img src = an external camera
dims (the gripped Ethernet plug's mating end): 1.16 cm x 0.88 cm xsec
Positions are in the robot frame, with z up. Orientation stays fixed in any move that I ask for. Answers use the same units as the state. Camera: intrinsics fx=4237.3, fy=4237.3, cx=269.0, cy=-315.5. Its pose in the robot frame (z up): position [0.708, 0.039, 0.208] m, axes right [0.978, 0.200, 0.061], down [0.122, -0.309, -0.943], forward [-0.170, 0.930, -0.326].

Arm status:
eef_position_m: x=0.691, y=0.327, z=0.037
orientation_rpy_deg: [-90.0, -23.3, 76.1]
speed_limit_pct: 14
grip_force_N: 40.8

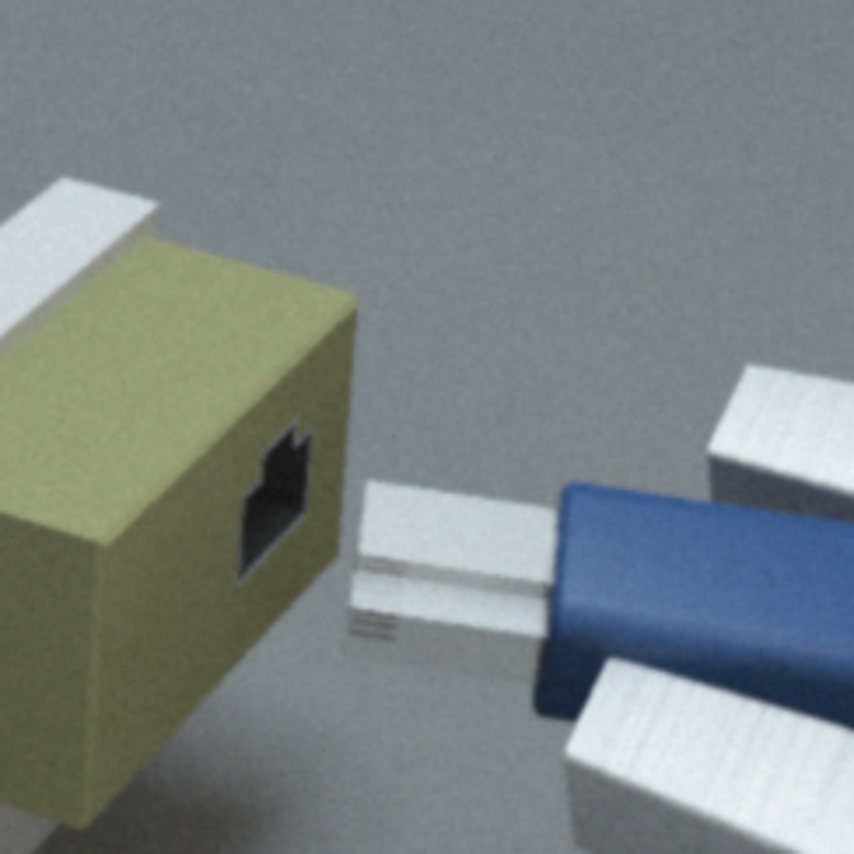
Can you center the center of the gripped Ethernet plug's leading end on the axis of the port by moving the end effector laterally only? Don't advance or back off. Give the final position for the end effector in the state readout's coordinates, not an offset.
x=0.692, y=0.332, z=0.037
